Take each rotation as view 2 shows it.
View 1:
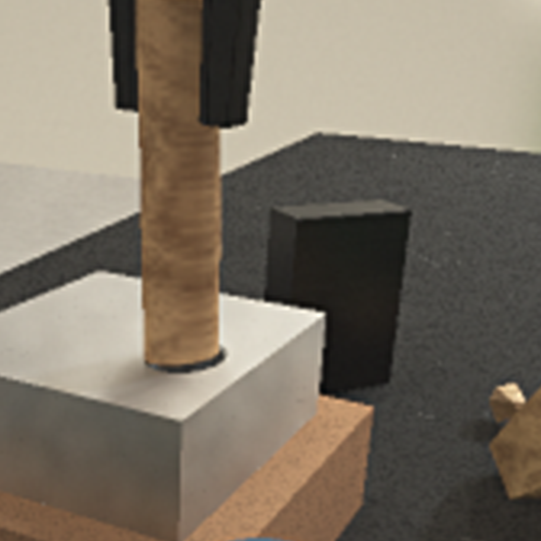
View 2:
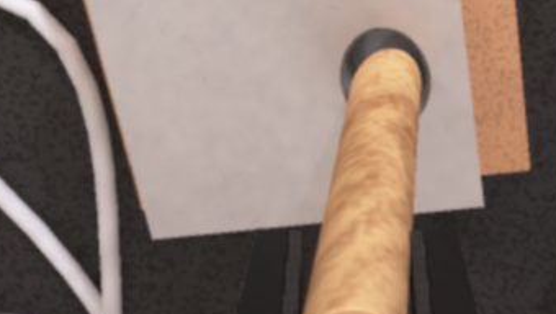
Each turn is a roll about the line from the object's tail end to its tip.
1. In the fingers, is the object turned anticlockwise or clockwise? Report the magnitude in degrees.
17° clockwise

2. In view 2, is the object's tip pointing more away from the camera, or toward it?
Away
